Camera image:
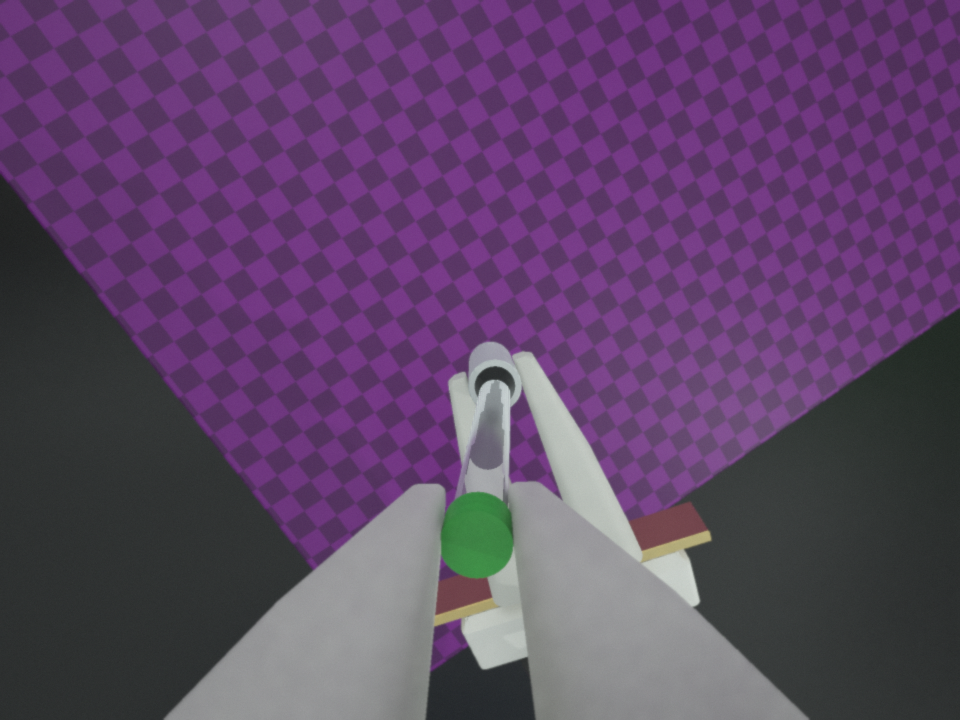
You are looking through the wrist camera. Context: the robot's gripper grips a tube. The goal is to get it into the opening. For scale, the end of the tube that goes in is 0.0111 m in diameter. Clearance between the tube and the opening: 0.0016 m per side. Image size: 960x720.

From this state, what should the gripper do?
Swing the tube's rear end 4° right and 3° up in the image, pivoting on its tip. Move the tube 2.8 mm up in the image. Then guide it straight in.
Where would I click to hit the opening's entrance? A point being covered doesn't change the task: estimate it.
(494, 386)
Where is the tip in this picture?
(494, 394)
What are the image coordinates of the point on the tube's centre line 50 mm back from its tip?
(488, 446)
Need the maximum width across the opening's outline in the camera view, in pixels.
41 px
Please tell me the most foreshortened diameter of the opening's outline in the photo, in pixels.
40 px
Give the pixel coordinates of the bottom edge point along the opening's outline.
(494, 406)
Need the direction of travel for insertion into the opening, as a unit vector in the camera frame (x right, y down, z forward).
[-0.03, -0.16, 0.99]
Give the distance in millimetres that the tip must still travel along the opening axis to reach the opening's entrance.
Unclear when looking along the axis: about 0 to 14 mm. A side view would settle it.
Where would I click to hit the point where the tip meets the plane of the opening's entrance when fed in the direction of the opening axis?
(494, 394)
